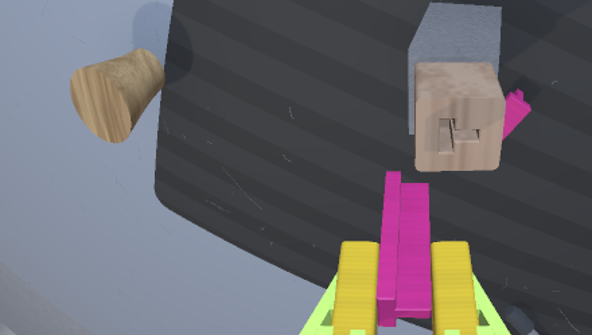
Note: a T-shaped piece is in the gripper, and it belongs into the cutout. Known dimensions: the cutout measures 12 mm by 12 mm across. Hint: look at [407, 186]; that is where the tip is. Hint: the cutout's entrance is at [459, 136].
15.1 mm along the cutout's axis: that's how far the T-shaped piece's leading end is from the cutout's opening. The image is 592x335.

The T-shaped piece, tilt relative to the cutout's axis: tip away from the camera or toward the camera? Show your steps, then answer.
If it were straight, the T-shaped piece would be seen about 40° from end-on
It's seen about 42° from end-on
Its back end leans 42 - 40 = 2° away from the camera, so its tip points toward the camera
Answer: toward
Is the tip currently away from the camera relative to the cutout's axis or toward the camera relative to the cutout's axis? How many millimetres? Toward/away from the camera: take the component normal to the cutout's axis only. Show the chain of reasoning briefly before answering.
Tip at [407, 186], cutout at [459, 136]
Gap along the axis ≈ 15.1 mm
Pushed straight in, it lands at [407, 155]
Its miss has a component of 14.5 px away from the camera
Scale that way ≈ 2.67 px/mm
Offset = 14.5 / 2.67 = 5.4 mm
Answer: away, 5.4 mm
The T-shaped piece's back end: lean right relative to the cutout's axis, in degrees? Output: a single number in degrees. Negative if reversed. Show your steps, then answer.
Tip at [407, 186]
30 mm back along its center line: [405, 269]
If it were straight, that would be at [408, 266]
The difference has a component of 3.1 px left
At about 4.25 px/mm, that's 3.1 / 4.25 = 0.7 mm
Its back end leans asin(0.7 / 30) = 1° that way, so its tip points right
Answer: -1
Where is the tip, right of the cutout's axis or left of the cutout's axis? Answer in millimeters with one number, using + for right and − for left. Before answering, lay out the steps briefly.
Tip at [407, 186], cutout at [459, 136]
Gap along the axis ≈ 15.1 mm
Pushed straight in, it lands at [407, 155]
Its miss has a component of 53.6 px left
Scale that way ≈ 3.29 px/mm
Offset = 53.6 / 3.29 = 16.3 mm
Answer: -16.3
